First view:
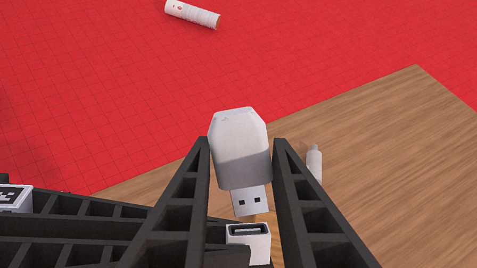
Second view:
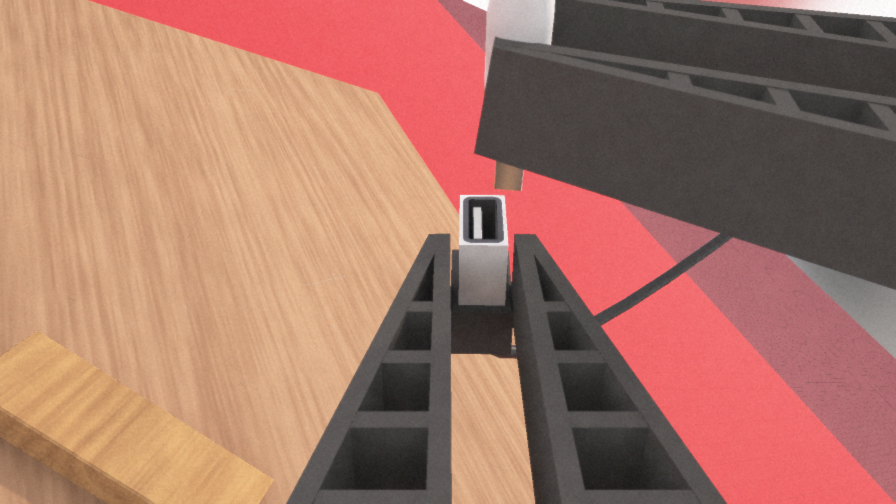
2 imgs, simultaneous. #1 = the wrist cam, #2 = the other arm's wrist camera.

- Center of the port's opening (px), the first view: (248, 229)
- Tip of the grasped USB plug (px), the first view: (251, 211)
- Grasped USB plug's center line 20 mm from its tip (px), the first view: (242, 160)
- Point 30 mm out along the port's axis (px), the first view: (250, 154)
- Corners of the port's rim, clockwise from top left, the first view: (230, 226), (263, 224), (266, 232), (232, 234)
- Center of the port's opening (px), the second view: (482, 218)
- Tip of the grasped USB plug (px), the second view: (510, 166)
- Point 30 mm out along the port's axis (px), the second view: (488, 51)
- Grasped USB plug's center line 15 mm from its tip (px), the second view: (515, 91)
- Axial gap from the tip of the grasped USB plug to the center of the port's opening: 10.2 mm
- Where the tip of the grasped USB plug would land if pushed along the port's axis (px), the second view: (507, 218)
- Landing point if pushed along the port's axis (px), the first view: (251, 236)
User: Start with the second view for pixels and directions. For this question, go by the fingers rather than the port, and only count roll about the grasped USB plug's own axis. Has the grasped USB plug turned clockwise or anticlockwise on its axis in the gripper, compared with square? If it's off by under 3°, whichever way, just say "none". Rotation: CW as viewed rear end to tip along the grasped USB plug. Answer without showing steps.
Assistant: none
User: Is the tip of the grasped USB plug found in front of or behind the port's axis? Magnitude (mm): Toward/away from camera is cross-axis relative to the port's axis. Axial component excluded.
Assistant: 0.6 mm behind
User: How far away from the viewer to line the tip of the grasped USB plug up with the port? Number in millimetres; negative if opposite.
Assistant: -0.6
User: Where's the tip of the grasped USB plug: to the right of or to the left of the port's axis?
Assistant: Right
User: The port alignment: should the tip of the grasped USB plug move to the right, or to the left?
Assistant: Left
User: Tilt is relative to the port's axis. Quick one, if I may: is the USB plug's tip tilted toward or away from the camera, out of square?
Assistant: Away
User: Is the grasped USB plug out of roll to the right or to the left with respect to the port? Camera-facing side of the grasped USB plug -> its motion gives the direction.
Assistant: Left
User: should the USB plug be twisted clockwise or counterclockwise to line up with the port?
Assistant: counterclockwise
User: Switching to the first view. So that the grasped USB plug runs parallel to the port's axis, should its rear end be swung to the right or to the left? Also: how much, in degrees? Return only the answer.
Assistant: 11° right
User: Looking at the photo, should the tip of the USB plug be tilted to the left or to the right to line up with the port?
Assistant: To the left.
